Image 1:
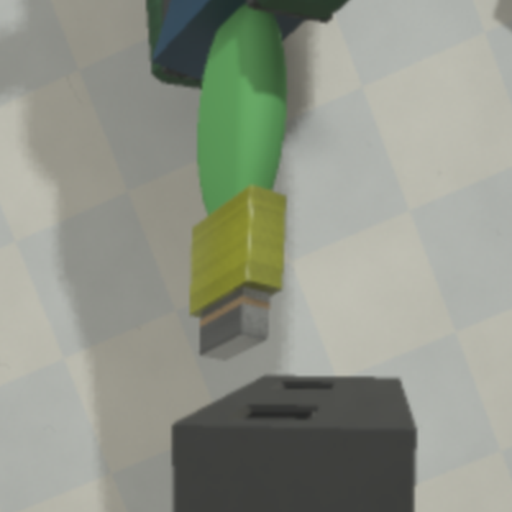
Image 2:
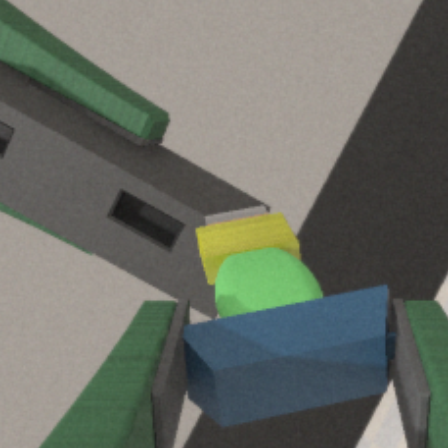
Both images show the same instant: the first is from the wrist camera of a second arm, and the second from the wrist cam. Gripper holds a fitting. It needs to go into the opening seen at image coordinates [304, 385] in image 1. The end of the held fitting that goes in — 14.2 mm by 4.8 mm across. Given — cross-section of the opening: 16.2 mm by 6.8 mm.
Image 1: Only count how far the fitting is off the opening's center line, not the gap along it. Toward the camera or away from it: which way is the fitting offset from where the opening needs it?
Away
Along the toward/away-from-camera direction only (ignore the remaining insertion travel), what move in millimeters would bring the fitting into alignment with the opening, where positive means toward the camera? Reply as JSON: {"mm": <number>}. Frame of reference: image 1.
{"mm": 19.9}
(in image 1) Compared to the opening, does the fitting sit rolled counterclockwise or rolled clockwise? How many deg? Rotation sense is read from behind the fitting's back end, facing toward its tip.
counterclockwise, 36°
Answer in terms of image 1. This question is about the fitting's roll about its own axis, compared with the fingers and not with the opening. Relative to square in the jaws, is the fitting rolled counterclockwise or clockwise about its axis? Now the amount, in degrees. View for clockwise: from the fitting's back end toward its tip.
counterclockwise, 6°
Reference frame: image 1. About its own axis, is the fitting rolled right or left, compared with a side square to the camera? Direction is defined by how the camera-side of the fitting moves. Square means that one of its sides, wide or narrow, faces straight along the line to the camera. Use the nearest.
right
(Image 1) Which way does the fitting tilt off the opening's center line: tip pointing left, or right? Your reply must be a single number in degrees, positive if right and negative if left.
-2
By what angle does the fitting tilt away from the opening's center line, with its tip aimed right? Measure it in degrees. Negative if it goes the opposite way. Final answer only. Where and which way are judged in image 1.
-2
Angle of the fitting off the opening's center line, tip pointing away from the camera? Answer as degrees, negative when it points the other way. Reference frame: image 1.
-19
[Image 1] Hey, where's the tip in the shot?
(232, 348)
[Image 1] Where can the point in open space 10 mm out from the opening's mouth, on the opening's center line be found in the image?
(305, 314)
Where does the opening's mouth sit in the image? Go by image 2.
(145, 220)
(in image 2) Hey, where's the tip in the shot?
(235, 219)
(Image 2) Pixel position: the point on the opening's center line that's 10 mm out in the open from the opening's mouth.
(136, 232)
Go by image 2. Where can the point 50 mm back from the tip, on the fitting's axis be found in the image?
(280, 328)
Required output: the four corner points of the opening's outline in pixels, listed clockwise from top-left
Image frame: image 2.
(122, 192), (181, 225), (169, 248), (110, 216)
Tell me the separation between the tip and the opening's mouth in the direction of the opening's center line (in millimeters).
4.5 mm
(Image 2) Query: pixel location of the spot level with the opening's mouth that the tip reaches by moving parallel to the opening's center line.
(237, 214)
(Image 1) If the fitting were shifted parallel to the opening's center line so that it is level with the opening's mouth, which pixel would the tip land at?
(232, 377)
